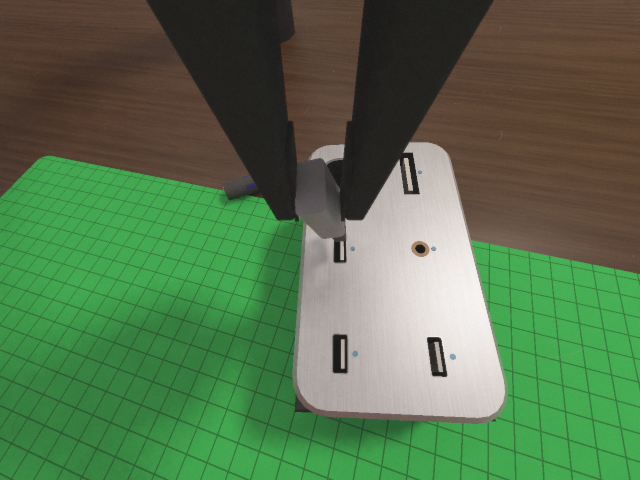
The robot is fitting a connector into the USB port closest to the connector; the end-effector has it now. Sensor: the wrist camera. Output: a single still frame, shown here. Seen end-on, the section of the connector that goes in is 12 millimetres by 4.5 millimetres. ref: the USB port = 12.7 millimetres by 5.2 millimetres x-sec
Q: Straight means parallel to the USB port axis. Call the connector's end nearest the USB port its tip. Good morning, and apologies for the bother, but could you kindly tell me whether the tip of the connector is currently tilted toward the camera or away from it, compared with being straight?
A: Away
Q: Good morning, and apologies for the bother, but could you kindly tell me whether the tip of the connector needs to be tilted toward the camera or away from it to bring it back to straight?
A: Toward
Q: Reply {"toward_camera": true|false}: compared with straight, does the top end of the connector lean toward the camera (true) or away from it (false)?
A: {"toward_camera": true}
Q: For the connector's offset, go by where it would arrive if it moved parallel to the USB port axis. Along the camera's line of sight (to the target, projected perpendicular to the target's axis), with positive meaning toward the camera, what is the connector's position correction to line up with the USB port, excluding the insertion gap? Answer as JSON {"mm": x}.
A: {"mm": 3}
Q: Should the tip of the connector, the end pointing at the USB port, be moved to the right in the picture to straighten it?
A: No
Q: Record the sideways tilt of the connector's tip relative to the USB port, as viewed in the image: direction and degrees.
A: Right, 14°
